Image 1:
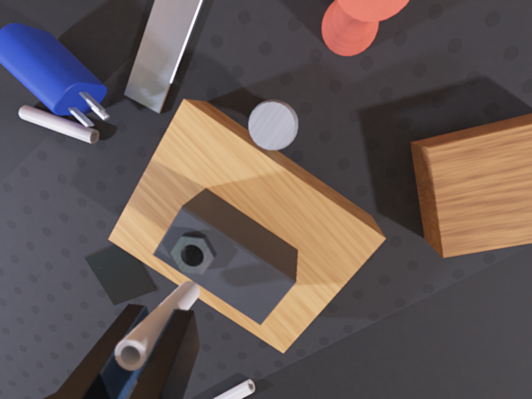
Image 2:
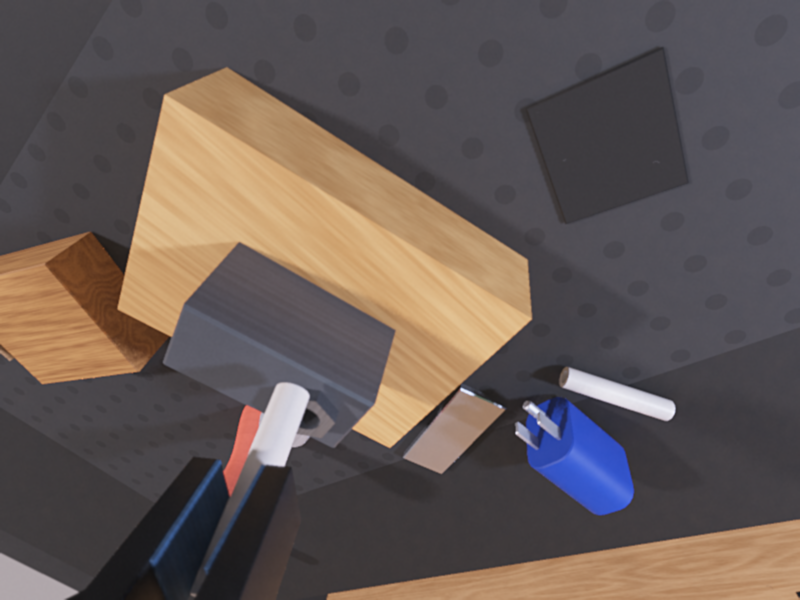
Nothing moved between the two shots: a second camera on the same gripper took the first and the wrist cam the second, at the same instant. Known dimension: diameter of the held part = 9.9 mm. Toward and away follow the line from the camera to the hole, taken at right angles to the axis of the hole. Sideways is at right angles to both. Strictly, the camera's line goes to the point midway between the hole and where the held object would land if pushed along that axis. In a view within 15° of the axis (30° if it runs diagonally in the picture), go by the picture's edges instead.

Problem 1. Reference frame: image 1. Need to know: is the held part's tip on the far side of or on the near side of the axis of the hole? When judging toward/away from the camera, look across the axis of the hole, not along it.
far side
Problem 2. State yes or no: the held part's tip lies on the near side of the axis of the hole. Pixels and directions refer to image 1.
no
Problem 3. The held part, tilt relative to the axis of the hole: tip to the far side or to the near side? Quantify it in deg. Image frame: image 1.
far side, 11°
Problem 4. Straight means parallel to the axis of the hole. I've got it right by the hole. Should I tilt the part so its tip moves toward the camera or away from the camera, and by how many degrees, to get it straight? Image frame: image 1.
Tip toward the camera, 11°
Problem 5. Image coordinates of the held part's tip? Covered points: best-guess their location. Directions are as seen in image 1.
(189, 291)
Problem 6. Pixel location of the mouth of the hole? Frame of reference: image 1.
(192, 255)
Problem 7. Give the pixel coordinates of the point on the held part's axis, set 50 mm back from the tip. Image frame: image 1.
(135, 350)
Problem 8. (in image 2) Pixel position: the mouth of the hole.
(303, 418)
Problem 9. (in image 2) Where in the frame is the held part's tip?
(292, 392)
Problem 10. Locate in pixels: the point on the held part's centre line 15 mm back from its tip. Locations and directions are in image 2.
(273, 439)
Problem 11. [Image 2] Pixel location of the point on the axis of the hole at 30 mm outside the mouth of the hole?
(265, 506)
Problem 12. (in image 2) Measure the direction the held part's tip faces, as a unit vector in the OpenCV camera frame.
[0.19, -0.75, 0.64]
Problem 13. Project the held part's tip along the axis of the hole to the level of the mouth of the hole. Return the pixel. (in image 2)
(296, 383)
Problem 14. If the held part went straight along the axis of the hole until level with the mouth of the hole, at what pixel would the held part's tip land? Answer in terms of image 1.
(192, 286)
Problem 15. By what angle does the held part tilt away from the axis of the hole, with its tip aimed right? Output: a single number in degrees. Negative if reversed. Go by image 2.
-3
